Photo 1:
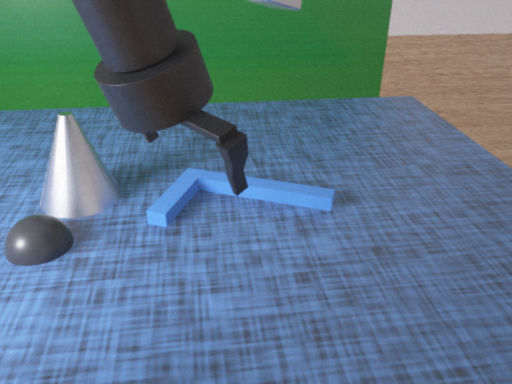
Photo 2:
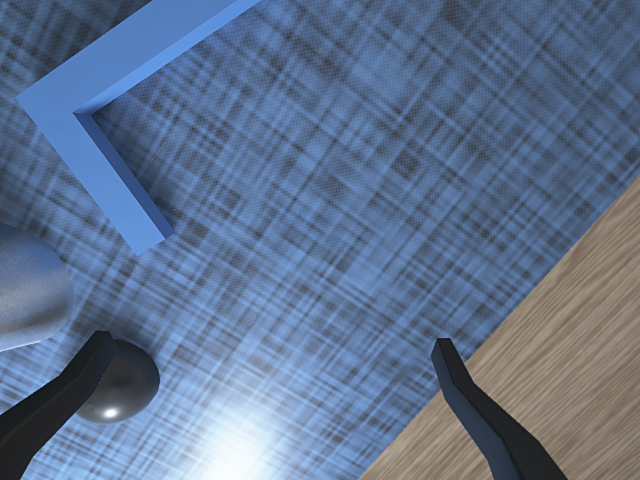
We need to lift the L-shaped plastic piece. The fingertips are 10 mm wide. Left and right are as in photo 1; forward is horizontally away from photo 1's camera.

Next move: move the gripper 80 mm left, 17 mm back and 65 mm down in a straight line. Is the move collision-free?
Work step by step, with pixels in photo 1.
Path of the gripper's tip: (192, 161) to (91, 246)
Height above the table: 99 mm to 34 mm
Nothing is in the way.
Answer: Yes.
